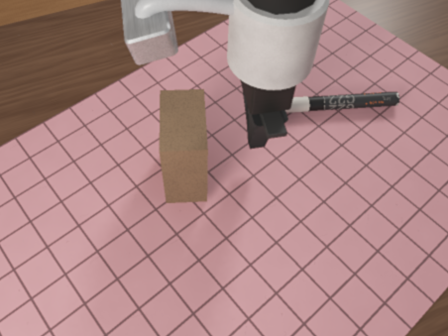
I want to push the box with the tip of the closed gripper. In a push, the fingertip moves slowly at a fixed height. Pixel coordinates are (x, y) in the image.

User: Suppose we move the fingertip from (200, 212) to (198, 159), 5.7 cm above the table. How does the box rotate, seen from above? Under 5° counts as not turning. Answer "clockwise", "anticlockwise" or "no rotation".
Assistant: anticlockwise

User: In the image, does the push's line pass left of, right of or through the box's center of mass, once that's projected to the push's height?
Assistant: Right of it

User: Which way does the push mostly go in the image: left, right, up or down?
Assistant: up
